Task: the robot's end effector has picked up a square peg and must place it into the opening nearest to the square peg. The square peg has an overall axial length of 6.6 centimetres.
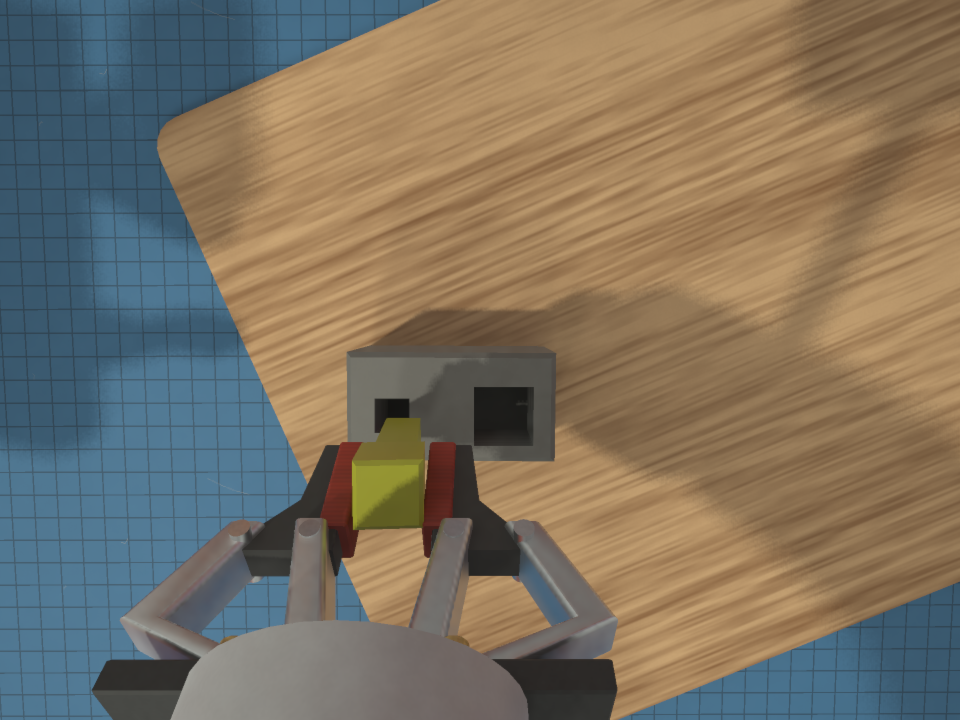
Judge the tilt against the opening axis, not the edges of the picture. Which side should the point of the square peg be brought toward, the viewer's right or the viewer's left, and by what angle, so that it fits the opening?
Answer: The viewer's right, 5°
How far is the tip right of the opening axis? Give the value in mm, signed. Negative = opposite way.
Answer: 5.1
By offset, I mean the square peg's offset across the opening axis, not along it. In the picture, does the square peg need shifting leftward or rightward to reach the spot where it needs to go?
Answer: It needs shifting leftward.
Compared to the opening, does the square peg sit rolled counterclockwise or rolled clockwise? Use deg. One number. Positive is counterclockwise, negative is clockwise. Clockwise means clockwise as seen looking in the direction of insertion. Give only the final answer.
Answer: 0
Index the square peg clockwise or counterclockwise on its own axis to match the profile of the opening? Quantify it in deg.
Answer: 0°
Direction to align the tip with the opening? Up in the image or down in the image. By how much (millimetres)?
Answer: up, 4.7 mm
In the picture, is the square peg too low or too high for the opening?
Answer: It's too low in the picture.
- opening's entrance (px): (391, 415)
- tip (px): (403, 434)
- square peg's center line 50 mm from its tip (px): (393, 476)
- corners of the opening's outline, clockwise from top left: (374, 398), (409, 398), (409, 433), (374, 433)
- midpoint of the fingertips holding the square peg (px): (399, 458)
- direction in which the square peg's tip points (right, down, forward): [-0.08, -0.07, 0.99]
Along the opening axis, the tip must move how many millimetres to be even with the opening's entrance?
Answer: Unclear when looking along the axis: about 5 to 26 mm. A look from the side would settle it.
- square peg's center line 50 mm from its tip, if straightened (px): (376, 475)
